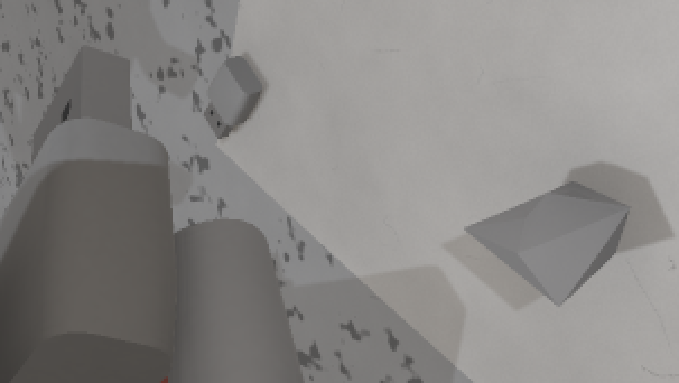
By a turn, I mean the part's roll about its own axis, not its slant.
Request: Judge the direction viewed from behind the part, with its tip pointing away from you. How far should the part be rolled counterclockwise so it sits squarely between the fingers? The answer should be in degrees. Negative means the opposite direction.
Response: 22
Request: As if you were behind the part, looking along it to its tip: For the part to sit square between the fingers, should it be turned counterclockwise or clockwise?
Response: counterclockwise
